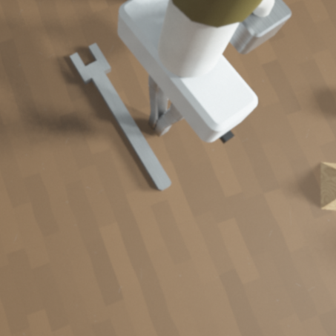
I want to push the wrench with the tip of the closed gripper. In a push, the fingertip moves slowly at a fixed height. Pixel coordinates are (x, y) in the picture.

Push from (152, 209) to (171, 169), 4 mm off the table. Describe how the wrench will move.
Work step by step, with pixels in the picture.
In the picture, it goes mostly up.
The center of mass is at (119, 111).
The push's line passes right of the center of mass.
Pushing up, right of the center of mass, turns it counterclockwise.
Answer: It slides, and turns counterclockwise by about 15° (seen from above).
